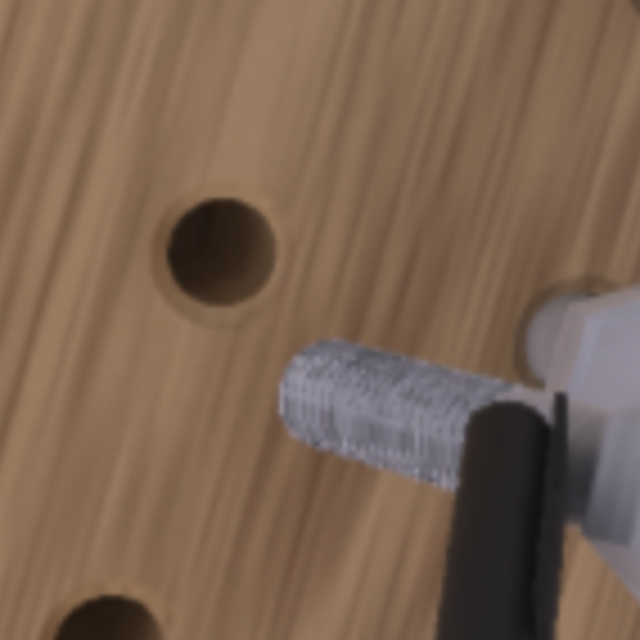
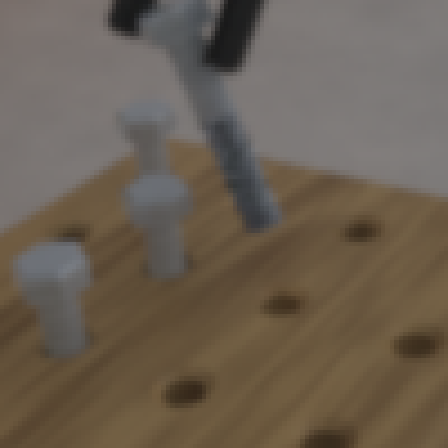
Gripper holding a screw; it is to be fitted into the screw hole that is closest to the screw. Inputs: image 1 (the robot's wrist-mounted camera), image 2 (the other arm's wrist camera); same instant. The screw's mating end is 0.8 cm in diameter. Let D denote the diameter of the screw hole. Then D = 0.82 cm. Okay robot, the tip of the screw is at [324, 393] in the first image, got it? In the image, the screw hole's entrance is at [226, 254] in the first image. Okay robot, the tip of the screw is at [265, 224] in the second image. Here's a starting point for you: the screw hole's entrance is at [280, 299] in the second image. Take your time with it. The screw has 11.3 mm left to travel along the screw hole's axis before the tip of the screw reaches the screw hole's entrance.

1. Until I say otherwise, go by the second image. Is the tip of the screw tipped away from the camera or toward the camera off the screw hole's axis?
toward

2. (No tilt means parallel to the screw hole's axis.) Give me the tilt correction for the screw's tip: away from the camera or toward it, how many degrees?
Away from the camera, 6°

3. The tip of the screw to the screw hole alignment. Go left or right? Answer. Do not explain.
right

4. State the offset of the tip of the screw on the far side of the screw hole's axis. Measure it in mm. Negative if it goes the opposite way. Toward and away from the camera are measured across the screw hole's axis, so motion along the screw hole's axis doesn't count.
+10

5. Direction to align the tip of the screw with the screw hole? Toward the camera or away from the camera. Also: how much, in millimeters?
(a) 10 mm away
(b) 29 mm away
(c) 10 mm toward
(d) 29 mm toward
c

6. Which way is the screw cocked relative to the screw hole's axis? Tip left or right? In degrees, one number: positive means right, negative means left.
+17

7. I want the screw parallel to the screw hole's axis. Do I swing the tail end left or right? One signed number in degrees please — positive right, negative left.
+17
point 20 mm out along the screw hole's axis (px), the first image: [279, 291]
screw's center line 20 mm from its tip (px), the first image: [477, 436]
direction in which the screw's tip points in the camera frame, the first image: [-0.62, -0.08, 0.78]
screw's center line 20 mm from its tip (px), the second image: [226, 136]
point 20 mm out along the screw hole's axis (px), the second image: [271, 208]
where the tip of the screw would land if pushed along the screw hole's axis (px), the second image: [270, 273]
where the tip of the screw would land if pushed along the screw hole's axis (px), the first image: [292, 367]

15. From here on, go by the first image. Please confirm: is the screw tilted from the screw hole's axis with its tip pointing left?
yes
